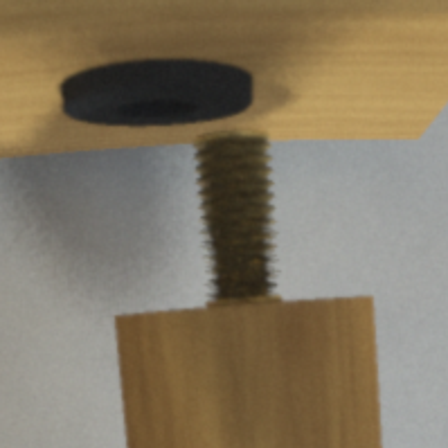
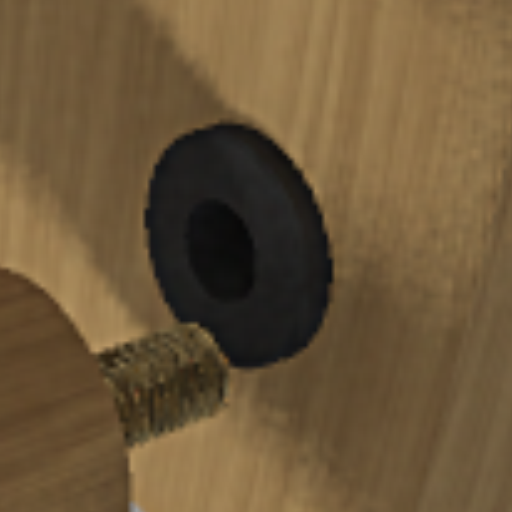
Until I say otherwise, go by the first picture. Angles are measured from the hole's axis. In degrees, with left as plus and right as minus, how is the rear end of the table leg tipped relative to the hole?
-2.5°
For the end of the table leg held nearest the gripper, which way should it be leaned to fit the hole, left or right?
left
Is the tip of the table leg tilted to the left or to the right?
The tip is tilted to the left.
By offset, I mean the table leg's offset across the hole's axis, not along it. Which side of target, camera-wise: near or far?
Near.
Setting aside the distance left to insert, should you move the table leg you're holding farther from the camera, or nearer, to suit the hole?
Farther
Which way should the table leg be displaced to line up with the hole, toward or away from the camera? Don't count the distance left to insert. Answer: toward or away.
away
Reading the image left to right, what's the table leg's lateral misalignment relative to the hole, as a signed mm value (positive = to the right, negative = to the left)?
+7 mm
